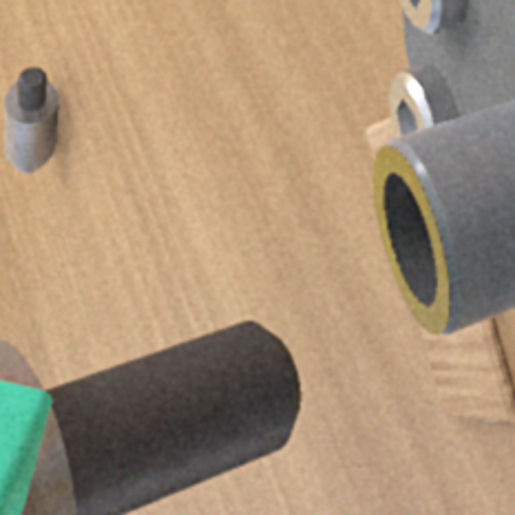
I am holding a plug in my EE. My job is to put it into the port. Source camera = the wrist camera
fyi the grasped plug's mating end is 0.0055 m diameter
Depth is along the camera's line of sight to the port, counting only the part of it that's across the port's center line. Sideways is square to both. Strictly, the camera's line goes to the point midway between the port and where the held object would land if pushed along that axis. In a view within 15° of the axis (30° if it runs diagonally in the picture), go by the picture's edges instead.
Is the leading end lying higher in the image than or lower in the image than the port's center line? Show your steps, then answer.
Leading end at [278, 378], port at [410, 238]
Gap along the axis ≈ 7.1 mm
Pushed straight in, it lands at [431, 319]
Its miss has a component of 83.4 px toward the bottom of the picture
Scale that way ≈ 22.72 px/mm
Offset = 83.4 / 22.72 = 3.7 mm
Answer: lower

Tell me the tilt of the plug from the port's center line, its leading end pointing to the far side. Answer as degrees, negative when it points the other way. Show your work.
If it were straight, the plug would be seen about 79° from end-on
It's seen about 64° from end-on
Its rear end leans 79 - 64 = 15° to the near side, so its leading end points to the far side
Answer: 15
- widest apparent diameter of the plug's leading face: 92 px
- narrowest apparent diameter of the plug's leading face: 41 px
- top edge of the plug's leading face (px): [266, 334]
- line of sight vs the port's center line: 73°
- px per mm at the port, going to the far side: 6.5
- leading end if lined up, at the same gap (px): [257, 293]
